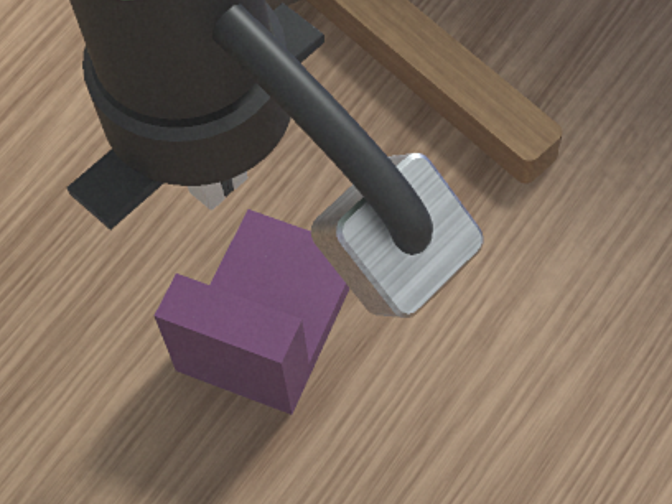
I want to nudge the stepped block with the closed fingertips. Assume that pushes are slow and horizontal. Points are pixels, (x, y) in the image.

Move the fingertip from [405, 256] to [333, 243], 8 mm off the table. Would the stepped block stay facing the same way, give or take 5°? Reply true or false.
false
